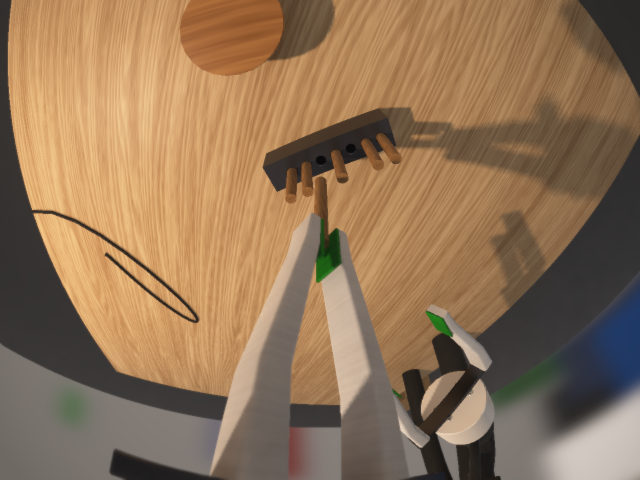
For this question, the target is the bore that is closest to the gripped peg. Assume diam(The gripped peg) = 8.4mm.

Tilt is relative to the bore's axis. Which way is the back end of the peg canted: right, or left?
It's canted left.

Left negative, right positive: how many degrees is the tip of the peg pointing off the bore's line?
3.5°

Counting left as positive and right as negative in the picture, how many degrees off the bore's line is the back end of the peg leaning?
3.5°

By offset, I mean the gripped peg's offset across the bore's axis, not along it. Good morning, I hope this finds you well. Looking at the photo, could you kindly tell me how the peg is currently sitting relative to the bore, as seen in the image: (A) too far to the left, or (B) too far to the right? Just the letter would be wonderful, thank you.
A
